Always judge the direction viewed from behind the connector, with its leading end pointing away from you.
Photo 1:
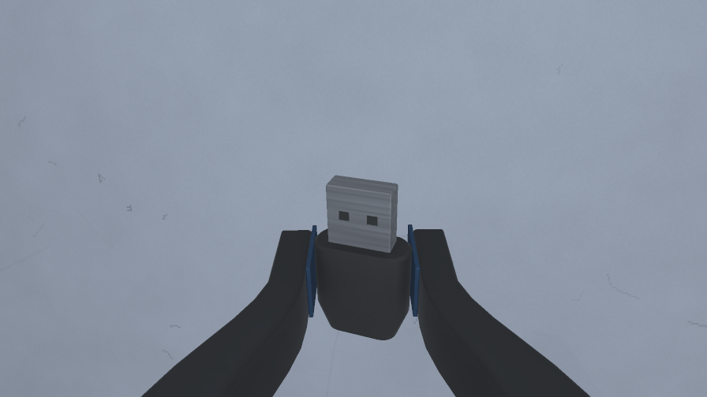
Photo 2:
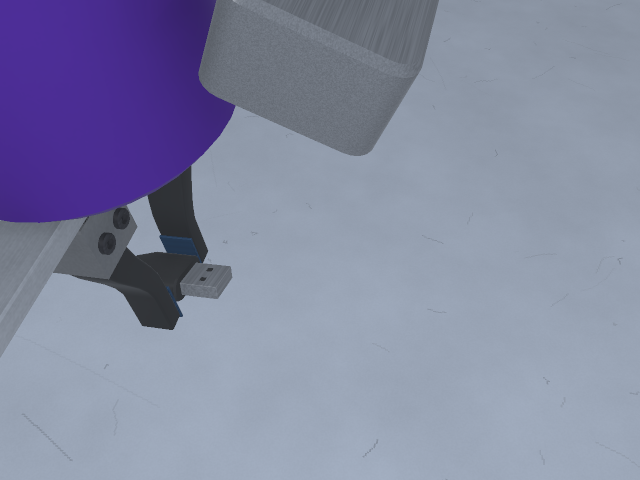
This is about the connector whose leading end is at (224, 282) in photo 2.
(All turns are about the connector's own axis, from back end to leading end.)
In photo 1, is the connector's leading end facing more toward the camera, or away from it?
toward
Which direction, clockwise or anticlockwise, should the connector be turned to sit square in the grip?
clockwise
